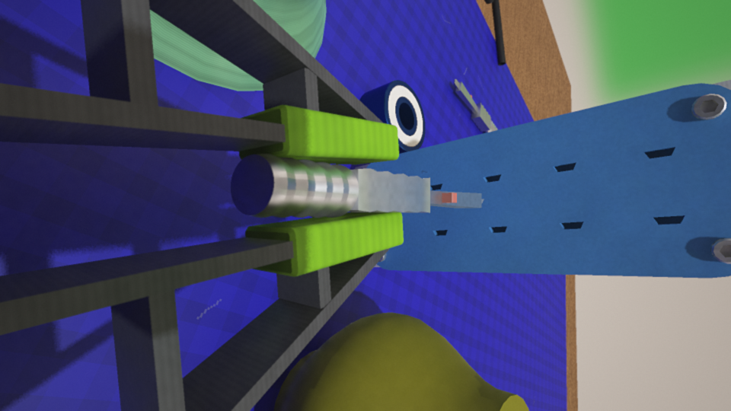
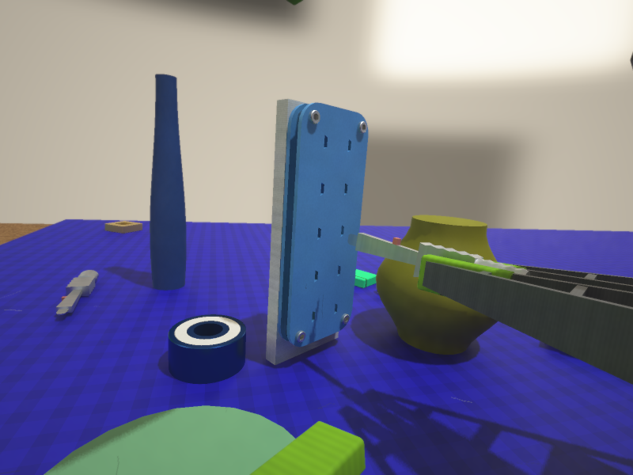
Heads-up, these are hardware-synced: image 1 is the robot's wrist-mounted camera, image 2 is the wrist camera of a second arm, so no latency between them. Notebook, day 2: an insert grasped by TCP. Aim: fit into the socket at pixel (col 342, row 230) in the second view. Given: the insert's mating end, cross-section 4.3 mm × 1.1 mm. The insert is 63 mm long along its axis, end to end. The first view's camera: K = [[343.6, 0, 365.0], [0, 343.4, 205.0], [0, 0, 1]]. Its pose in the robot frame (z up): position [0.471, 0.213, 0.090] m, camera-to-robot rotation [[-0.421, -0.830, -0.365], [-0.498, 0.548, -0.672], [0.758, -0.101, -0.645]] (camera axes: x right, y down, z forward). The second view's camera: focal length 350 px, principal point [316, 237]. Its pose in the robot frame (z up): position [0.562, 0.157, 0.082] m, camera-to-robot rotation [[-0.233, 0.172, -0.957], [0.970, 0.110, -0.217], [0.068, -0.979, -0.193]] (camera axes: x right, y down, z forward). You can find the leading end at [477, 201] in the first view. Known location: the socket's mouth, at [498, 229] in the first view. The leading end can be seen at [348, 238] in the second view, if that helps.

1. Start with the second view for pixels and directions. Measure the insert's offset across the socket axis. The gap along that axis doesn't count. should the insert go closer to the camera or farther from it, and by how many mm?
farther from the camera, 7.8 mm

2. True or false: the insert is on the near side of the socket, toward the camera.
True

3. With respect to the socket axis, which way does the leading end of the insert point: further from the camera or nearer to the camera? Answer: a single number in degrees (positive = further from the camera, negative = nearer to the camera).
3

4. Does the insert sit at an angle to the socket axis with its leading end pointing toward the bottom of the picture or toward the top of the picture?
Up

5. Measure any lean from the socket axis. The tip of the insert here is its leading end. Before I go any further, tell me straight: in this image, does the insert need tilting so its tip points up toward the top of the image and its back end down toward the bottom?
No
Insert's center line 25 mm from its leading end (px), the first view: [425, 197]
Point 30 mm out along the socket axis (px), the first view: [447, 242]
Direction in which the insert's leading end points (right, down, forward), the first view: [0.67, 0.02, 0.75]
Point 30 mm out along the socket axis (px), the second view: [404, 244]
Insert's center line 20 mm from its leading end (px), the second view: [390, 250]
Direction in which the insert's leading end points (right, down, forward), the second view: [-0.66, -0.21, 0.72]
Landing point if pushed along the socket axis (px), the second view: [329, 233]
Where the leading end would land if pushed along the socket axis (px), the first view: [492, 200]

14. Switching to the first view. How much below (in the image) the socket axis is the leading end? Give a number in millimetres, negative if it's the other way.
-8.1

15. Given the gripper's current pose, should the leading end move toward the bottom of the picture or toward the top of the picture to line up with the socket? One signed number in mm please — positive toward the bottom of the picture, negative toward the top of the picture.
8.1
